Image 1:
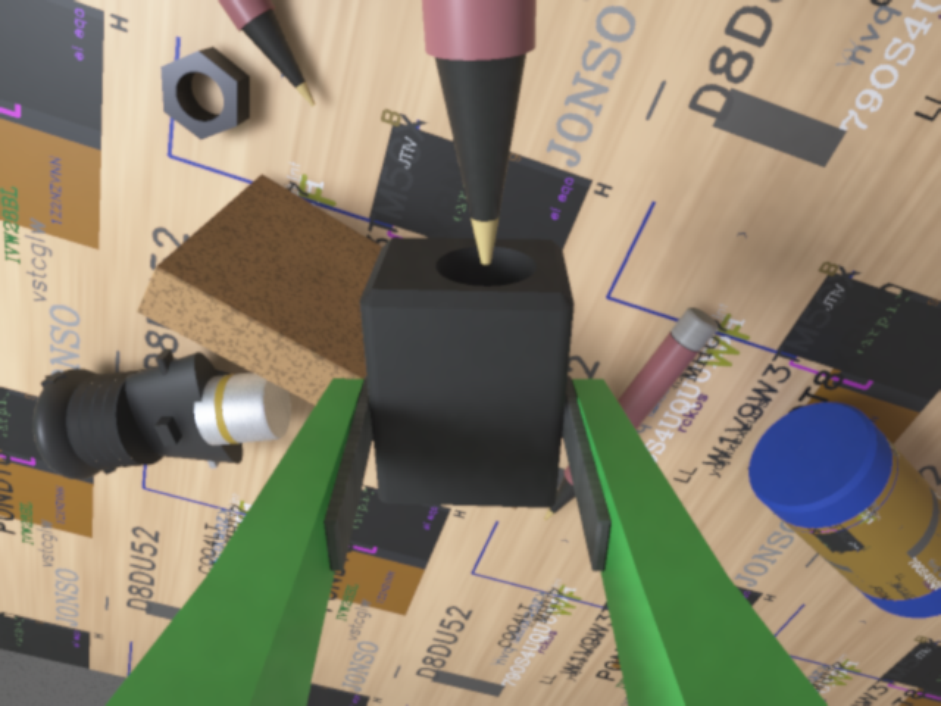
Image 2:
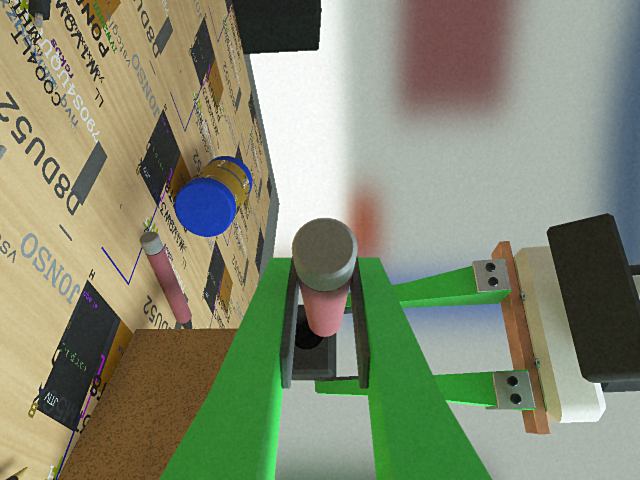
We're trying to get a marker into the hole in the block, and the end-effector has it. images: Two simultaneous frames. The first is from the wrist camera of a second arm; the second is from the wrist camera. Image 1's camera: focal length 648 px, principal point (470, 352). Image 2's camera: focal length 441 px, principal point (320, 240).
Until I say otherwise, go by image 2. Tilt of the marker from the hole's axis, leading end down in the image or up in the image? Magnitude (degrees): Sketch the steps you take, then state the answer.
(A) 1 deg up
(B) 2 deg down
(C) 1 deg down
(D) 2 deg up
Leading end at (324, 329)
50 mm back along its center line: (324, 312)
If it were straight, that would be at (315, 307)
The difference has a component of 4.7 px down in the image
At about 2.51 px/mm, that's 4.7 / 2.51 = 1.9 mm
Its tail end leans asin(1.9 / 50) = 2° that way, so its leading end points up in the image
So: D
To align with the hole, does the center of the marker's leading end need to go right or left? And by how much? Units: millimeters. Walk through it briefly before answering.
Leading end at (324, 329), hole at (307, 331)
Gap along the axis ≈ 4.5 mm
Pushed straight in, it lands at (325, 331)
Its miss has a component of 18.4 px right
Scale that way ≈ 1.95 px/mm
Offset = 18.4 / 1.95 = 9.4 mm
So: Left, 9.4 mm
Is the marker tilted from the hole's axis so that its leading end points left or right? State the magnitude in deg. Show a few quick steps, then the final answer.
Leading end at (324, 329)
50 mm back along its center line: (324, 312)
If it were straight, that would be at (315, 307)
The difference has a component of 9.0 px right
At about 2.53 px/mm, that's 9.0 / 2.53 = 3.6 mm
Its tail end leans asin(3.6 / 50) = 4° that way, so its leading end points left
So: Left, 4 deg
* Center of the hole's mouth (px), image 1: (485, 265)
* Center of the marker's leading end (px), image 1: (486, 262)
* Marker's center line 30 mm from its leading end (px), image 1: (480, 60)
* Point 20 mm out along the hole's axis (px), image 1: (487, 149)
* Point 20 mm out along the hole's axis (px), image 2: (302, 324)
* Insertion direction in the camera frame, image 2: [0.08, 0.37, 0.93]
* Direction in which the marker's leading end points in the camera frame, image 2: [0.01, 0.33, 0.94]
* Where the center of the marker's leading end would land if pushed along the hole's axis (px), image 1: (485, 288)
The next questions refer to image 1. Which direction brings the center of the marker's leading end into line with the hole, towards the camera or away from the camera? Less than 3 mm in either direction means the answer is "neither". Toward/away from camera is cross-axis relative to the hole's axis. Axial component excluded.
Away
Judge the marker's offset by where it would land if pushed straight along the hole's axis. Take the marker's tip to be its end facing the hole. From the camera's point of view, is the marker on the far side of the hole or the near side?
The near side
